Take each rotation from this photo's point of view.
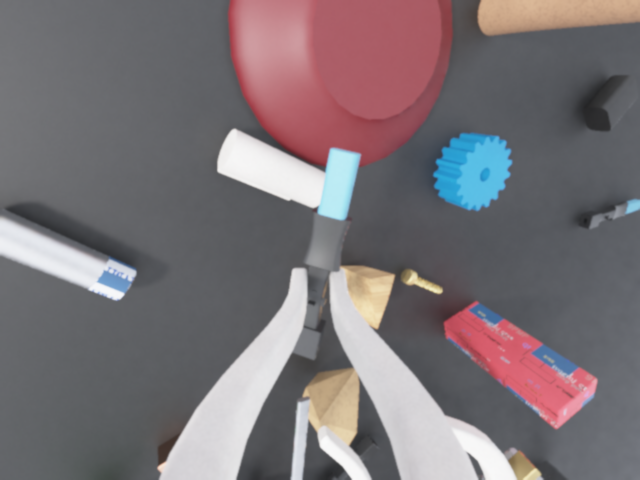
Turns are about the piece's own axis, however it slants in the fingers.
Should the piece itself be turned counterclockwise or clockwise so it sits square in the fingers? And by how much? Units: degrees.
15 degrees counterclockwise
